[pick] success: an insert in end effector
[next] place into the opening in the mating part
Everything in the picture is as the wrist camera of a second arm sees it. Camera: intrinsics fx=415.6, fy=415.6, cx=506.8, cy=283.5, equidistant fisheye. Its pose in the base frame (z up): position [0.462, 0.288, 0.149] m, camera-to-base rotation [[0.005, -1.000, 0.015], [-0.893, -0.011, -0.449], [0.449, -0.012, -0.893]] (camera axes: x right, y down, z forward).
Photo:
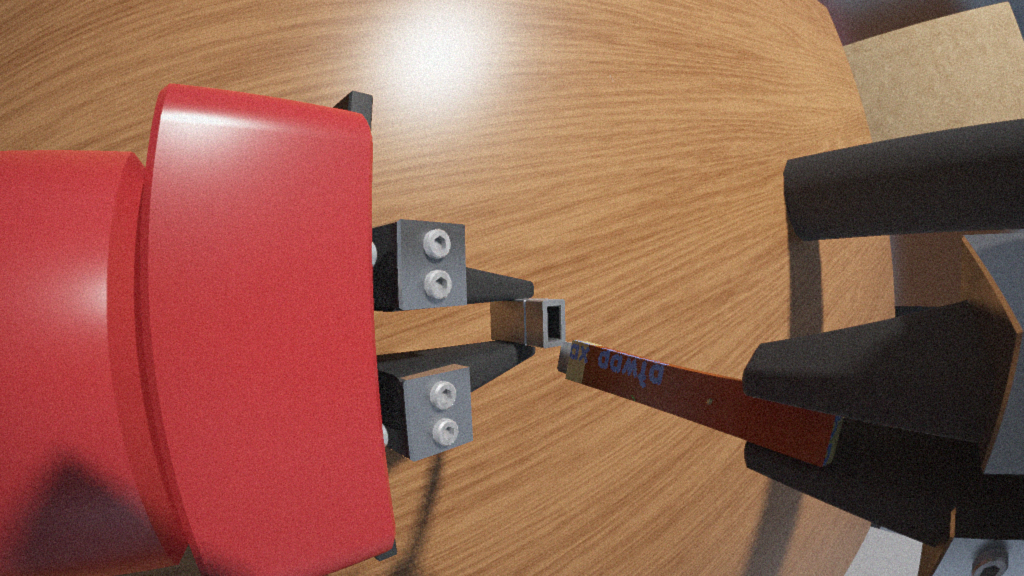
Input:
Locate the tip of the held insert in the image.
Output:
[563, 356]

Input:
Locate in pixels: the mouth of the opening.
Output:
[554, 323]

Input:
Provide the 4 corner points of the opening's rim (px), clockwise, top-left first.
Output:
[547, 307], [560, 306], [560, 338], [548, 340]

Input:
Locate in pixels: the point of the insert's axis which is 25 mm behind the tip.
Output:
[629, 376]

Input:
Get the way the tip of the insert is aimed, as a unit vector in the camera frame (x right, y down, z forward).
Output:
[-0.45, -0.03, 0.89]

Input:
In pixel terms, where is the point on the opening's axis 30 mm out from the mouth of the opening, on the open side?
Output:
[652, 331]

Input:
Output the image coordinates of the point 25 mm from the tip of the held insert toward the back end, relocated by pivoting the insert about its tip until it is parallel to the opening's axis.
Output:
[643, 368]

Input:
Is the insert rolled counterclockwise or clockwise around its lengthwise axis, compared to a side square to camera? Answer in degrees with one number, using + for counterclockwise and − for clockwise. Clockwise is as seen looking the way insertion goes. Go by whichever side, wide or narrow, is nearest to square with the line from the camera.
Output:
9

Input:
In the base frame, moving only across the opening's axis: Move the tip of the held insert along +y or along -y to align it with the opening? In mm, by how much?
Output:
+y, 2 mm

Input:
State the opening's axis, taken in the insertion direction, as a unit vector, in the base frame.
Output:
[0.00, 0.18, -0.98]

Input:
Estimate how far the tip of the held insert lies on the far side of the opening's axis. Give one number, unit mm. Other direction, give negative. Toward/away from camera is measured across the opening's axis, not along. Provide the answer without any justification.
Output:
3

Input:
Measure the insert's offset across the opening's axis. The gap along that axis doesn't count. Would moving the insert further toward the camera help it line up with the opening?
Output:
Yes

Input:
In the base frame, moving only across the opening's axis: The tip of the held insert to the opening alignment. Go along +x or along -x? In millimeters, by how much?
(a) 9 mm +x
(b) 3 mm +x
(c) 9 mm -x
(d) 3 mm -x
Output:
a

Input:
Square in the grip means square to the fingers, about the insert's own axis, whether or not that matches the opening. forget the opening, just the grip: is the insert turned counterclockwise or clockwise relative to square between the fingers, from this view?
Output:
clockwise

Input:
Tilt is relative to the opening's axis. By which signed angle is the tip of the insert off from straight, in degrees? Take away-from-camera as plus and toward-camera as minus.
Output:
+10°

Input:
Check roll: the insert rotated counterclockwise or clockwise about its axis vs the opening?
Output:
clockwise

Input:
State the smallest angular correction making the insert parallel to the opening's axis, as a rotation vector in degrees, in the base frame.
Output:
[10, 2, 0]
